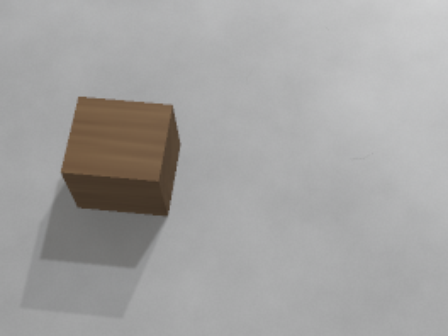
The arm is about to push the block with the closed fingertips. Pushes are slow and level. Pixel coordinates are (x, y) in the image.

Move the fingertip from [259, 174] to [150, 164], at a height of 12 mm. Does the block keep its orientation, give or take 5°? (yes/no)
yes
